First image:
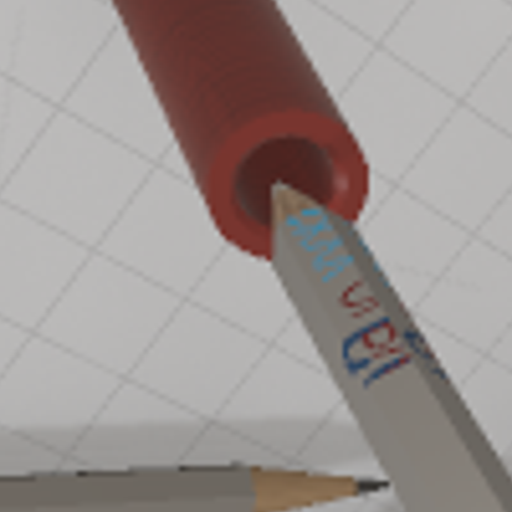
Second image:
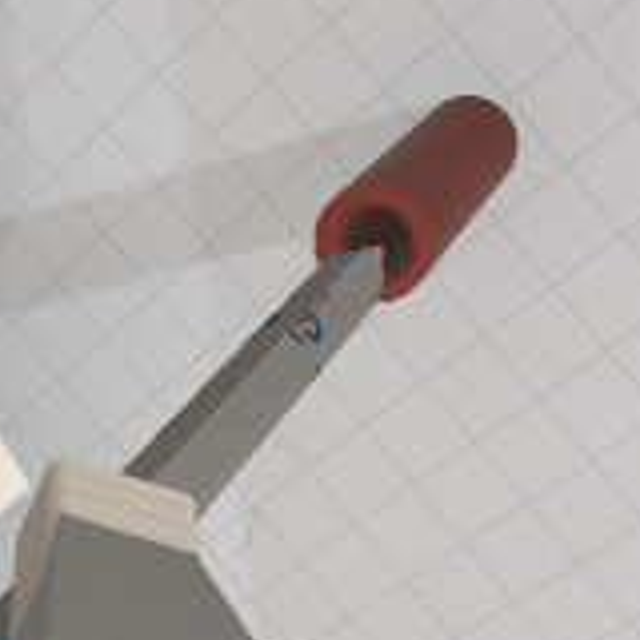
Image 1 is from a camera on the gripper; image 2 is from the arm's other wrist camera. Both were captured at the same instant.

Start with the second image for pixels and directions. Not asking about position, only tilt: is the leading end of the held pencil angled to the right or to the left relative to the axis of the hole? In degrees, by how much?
1° right

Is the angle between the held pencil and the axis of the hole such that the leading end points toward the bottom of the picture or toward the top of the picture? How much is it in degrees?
2° up

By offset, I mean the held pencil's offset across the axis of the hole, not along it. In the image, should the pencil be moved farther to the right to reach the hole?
No

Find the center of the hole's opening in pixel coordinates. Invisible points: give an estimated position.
(372, 244)

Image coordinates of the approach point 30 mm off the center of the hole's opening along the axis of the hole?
(294, 326)

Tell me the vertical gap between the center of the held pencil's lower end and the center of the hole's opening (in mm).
0.2

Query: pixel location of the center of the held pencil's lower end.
(379, 249)

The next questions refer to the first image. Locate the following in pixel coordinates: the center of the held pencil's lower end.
(278, 186)

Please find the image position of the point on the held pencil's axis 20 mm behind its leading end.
(344, 300)

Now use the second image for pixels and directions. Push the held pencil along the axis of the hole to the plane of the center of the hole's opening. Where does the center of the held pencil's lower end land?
(380, 248)

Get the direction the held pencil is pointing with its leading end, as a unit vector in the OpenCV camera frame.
[0.41, -0.43, 0.81]

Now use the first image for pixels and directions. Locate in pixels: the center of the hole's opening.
(289, 187)

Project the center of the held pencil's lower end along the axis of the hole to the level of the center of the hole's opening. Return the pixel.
(278, 185)
